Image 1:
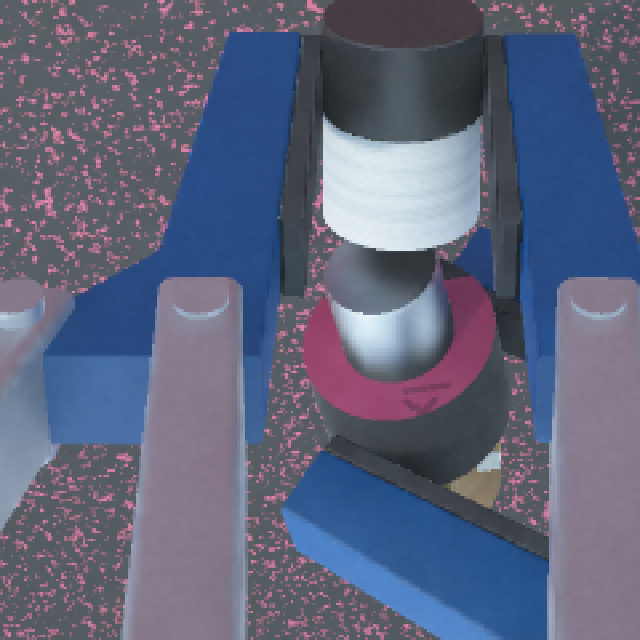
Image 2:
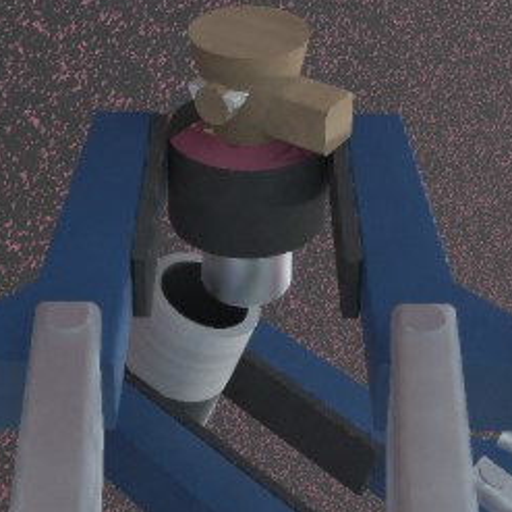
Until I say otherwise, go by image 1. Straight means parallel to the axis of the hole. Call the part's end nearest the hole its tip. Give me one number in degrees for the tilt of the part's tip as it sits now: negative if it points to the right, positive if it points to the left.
+10°
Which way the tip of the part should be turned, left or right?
It should be turned to the right.
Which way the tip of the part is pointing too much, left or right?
It points too much to the left.
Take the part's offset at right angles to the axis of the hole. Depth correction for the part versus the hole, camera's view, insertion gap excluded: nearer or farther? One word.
farther
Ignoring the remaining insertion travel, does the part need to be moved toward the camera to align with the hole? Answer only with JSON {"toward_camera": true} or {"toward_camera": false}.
{"toward_camera": false}
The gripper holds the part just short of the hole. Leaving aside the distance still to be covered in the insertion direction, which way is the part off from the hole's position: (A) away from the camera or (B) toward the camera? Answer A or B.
B
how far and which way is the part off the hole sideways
2.3 mm left
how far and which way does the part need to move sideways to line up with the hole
2.3 mm right
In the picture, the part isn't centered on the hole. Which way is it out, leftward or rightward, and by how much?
Leftward, 2.3 mm
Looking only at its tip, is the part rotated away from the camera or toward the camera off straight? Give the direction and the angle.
Toward the camera, 19°
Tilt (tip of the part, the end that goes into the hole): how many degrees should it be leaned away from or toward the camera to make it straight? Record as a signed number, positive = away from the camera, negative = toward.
19°
